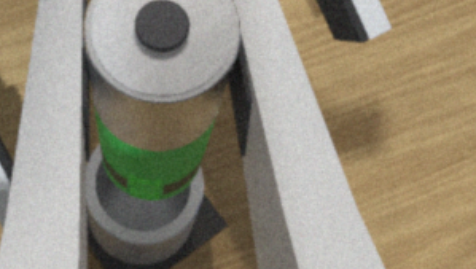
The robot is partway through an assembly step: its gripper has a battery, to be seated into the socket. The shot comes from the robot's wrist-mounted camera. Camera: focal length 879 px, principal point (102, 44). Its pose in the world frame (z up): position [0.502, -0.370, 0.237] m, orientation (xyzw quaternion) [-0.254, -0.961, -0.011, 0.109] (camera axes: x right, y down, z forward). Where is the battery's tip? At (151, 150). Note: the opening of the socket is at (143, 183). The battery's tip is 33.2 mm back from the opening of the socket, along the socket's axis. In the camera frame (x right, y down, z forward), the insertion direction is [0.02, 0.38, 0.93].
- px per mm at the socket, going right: 4.1
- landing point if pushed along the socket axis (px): (148, 187)
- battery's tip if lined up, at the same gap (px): (145, 146)

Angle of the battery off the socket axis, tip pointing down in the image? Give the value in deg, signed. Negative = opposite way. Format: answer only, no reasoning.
-2

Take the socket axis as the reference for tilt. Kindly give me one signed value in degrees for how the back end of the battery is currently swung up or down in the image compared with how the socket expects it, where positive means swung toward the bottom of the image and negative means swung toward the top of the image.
+2°

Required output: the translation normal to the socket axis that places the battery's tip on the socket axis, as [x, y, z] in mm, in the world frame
[0.5, -1.3, -0.6]

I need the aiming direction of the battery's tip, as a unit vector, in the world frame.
[-0.05, 0.39, -0.92]

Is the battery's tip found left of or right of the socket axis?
right

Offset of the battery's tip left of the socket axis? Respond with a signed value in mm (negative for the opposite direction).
-1.2

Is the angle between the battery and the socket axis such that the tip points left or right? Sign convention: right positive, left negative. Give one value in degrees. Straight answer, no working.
1

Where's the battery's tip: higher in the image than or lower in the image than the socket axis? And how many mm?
lower, 1.0 mm

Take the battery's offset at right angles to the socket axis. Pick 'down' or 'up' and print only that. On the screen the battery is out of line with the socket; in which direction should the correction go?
up
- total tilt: 2°
